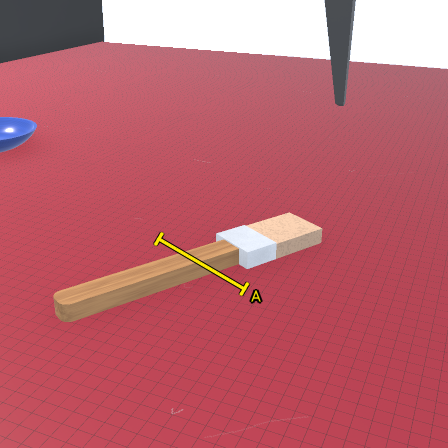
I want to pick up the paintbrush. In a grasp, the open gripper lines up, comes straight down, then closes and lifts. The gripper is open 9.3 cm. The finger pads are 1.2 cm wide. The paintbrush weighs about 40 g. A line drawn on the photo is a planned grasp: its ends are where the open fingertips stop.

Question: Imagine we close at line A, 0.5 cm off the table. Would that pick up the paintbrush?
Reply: Yes
